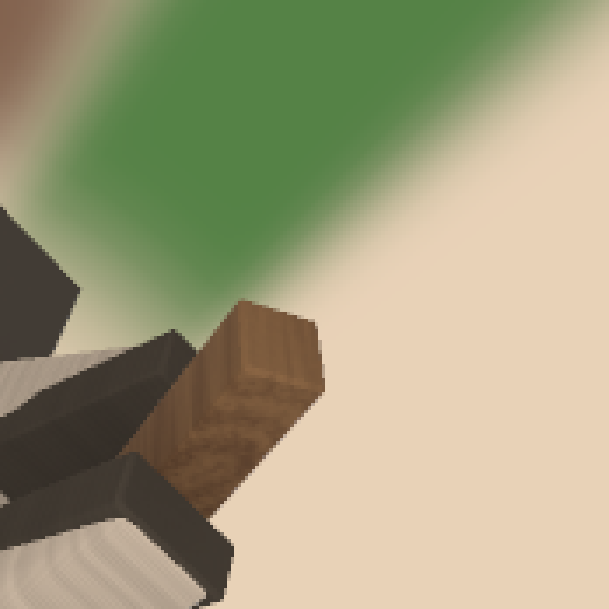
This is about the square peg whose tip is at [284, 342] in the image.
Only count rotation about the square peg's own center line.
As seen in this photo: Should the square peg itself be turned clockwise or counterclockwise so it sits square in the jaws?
clockwise
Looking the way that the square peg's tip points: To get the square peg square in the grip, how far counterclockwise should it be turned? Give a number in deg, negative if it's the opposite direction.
15.0
